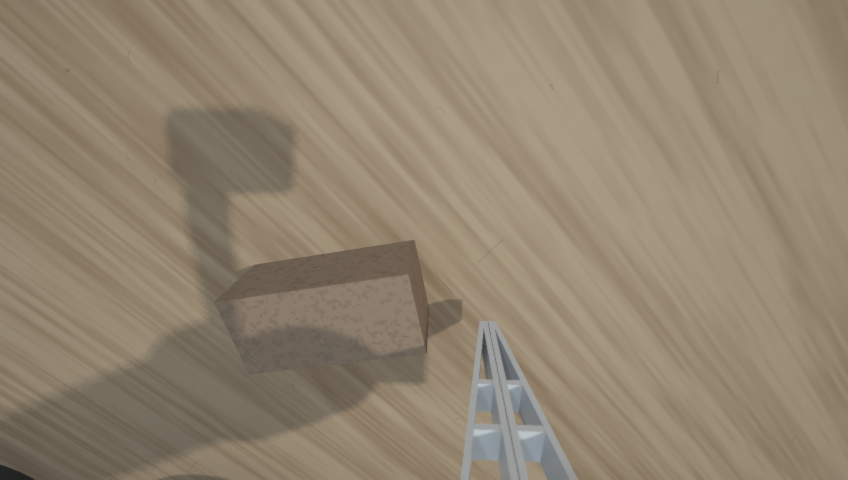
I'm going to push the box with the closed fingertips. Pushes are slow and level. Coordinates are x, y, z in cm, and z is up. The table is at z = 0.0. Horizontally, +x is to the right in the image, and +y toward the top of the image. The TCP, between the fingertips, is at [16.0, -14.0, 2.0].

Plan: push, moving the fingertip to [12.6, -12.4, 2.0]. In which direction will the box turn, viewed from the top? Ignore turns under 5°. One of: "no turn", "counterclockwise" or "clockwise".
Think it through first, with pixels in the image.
The push goes from [486, 332] to [386, 292].
In the image, it goes mostly left.
The center of mass is at [333, 305]. Projected to the push's height, it's at [328, 316].
The push's line passes above the center of mass.
Pushing left, above the center of mass, turns it counterclockwise.
Answer: counterclockwise
